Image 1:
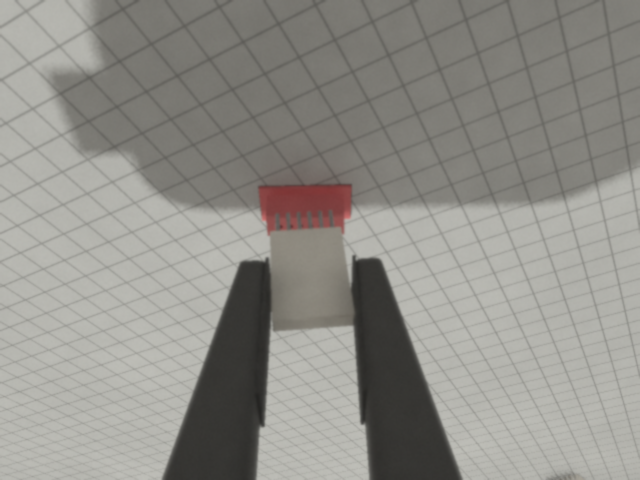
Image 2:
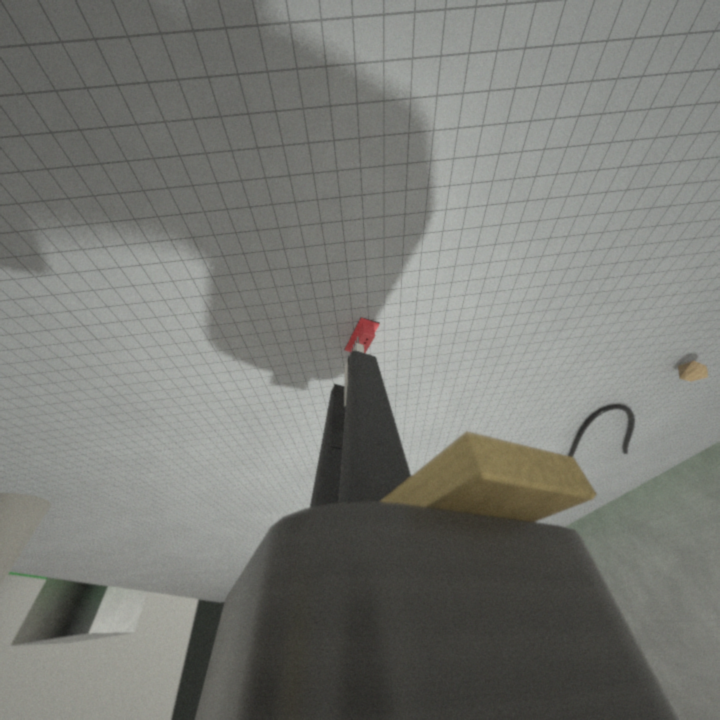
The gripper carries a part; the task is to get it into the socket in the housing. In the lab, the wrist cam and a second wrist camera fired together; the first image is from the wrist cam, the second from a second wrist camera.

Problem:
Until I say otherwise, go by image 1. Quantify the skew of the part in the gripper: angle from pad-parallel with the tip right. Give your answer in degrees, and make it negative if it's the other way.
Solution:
-4
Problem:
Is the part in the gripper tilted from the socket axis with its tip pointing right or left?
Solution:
left
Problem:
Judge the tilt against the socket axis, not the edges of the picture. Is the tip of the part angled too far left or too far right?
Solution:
Too far left
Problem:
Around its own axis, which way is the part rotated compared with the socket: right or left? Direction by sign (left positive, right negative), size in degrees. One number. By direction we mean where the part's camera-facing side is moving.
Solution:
0
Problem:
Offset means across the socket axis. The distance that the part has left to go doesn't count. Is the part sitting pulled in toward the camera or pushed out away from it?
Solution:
Pulled in toward the camera, 4.8 mm.
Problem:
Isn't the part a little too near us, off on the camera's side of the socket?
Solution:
Yes
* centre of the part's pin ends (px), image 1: x=303, y=213
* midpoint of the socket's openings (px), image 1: x=305, y=226
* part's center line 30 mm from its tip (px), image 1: x=312, y=308
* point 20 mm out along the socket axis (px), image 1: x=305, y=286
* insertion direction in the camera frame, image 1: [-0.02, -0.69, 0.73]
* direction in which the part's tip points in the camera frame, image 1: [-0.09, -0.68, 0.73]
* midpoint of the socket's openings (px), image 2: x=361, y=348
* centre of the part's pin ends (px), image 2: x=353, y=346
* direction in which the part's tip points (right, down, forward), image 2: [-0.05, -0.64, 0.77]
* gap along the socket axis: 0.6 mm
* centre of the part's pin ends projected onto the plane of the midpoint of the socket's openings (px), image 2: x=353, y=346
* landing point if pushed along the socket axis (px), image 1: x=303, y=211
